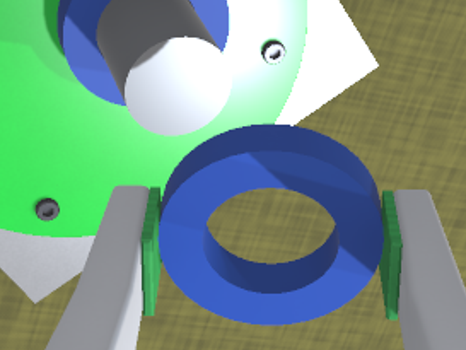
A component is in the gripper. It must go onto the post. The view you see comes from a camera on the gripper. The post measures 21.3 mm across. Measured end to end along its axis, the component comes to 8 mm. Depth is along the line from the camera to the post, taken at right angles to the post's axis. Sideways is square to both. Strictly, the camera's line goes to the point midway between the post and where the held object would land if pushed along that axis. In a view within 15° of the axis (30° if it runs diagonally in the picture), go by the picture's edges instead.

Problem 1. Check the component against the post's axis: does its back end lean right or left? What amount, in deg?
Left, 18 degrees
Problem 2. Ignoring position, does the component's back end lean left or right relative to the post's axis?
Left
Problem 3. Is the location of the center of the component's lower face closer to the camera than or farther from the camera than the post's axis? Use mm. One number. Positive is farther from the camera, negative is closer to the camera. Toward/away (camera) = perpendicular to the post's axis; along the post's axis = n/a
1.6
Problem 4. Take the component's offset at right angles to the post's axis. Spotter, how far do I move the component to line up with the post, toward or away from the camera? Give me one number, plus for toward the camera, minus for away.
+1.6 mm
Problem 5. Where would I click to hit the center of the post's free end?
[178, 87]
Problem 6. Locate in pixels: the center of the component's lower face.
[270, 212]
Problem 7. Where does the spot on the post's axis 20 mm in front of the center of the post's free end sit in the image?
[206, 137]
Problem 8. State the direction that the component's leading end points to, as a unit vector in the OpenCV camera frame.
[0.02, -0.57, 0.82]
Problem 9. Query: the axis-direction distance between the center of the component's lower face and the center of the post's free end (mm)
46.3 mm
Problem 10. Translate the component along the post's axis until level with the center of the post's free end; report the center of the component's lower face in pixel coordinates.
[196, 85]
